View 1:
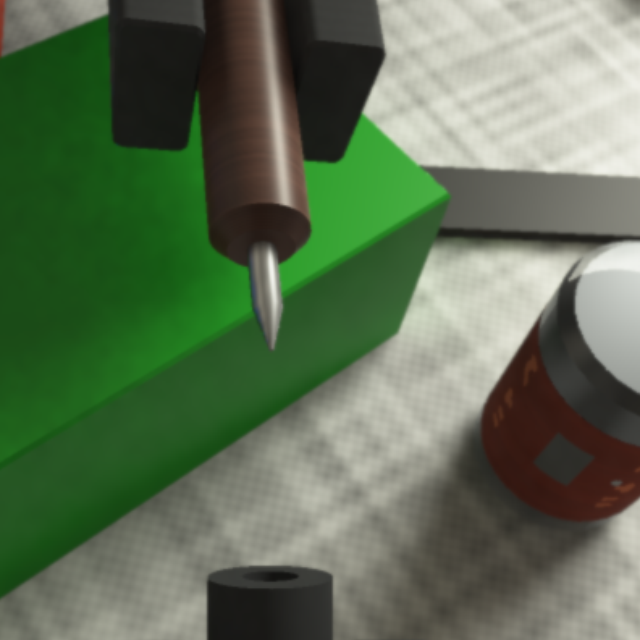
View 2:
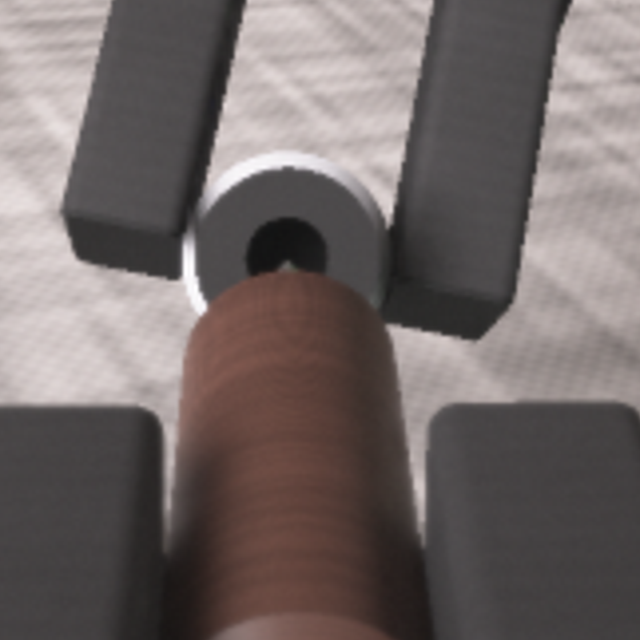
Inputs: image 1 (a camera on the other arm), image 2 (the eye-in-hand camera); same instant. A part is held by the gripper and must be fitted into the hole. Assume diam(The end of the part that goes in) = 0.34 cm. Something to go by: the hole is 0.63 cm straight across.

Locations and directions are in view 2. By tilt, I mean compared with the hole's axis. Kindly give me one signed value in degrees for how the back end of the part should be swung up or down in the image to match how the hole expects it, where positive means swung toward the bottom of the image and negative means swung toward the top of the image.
-21.9°

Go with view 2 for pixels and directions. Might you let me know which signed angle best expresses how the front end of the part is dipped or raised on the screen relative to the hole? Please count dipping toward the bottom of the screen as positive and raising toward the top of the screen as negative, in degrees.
-21.9°
